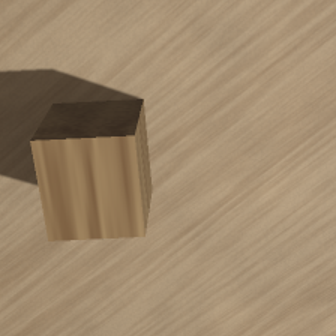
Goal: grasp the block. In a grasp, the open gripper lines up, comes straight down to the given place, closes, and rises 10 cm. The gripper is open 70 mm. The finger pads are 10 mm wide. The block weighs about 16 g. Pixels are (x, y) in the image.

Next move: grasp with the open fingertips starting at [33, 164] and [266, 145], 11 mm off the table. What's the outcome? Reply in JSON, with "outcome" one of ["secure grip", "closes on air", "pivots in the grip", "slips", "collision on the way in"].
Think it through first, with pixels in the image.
Way in: clear.
The fingers overlap it by 21 mm from their tips.
Width at the pads: 27 mm
Once gripped, the pads press on it head-on.
Weight: about 16 g
Center of mass: [97, 167], 1 mm horizontally from the middle of where it's gripped
The pads can hold that.
Answer: {"outcome": "secure grip"}
